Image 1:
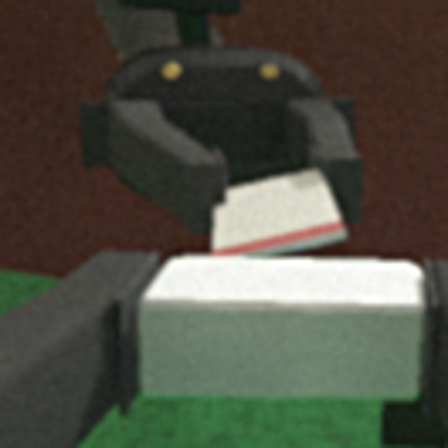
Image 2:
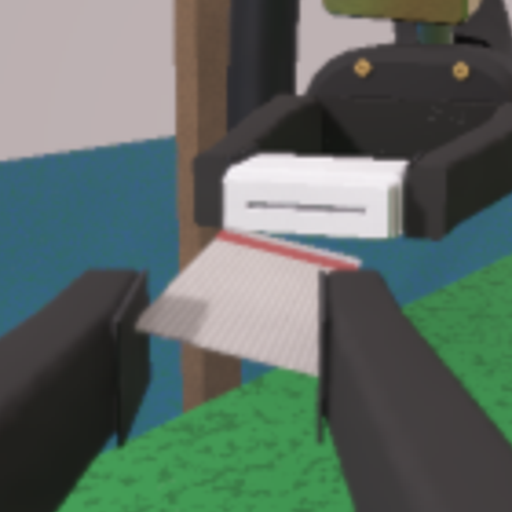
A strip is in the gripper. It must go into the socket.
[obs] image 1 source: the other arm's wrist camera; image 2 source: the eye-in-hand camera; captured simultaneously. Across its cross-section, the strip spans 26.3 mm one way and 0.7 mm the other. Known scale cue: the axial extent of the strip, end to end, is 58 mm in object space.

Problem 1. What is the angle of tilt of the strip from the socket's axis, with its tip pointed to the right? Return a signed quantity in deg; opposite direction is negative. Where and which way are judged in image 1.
9
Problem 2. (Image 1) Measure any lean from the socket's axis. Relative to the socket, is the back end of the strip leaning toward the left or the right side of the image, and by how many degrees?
Toward the left side, 9 degrees
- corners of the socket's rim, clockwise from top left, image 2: (246, 202), (365, 208), (365, 215), (246, 208)
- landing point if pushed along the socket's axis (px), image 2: (330, 215)
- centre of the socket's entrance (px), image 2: (305, 208)
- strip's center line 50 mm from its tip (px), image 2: (239, 331)
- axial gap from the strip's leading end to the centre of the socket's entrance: 25.9 mm
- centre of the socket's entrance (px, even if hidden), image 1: (297, 293)
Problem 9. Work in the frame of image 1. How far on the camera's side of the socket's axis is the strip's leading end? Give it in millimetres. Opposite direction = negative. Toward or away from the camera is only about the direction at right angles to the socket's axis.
-2.6
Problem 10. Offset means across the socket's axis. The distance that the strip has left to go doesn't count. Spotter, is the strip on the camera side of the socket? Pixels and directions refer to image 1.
No
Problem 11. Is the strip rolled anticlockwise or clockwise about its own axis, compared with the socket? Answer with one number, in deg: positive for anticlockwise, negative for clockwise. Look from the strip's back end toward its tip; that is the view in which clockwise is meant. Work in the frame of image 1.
-14
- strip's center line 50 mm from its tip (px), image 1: (270, 189)
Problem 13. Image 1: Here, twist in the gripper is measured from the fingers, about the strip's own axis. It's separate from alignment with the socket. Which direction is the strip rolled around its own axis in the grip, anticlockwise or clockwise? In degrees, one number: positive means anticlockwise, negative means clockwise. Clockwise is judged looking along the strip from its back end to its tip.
-13
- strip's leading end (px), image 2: (294, 244)
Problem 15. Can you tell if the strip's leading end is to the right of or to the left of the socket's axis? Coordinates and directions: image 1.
left
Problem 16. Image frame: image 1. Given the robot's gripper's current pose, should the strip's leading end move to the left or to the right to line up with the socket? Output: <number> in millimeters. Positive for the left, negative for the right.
-5.1
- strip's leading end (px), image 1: (280, 251)
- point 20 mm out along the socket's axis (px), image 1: (306, 256)
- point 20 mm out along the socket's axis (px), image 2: (276, 229)
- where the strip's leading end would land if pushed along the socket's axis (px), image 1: (263, 298)
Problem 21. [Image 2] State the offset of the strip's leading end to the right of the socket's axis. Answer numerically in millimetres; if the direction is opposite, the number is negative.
5.5
